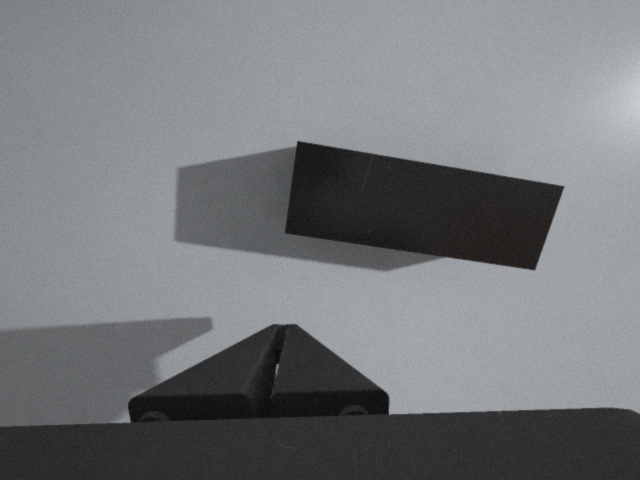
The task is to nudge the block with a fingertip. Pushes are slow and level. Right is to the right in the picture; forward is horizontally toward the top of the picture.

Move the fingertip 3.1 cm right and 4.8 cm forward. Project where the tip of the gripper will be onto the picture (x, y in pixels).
[377, 194]

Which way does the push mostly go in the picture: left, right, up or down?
up

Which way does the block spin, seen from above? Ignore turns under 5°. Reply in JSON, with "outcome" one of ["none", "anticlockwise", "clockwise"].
{"outcome": "clockwise"}

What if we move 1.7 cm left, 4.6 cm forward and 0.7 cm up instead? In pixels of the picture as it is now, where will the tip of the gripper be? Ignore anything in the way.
[219, 205]

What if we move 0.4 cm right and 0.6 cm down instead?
[296, 321]

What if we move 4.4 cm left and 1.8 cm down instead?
[180, 309]

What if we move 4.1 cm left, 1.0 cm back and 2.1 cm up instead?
[139, 403]

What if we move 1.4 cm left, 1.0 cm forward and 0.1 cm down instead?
[244, 303]
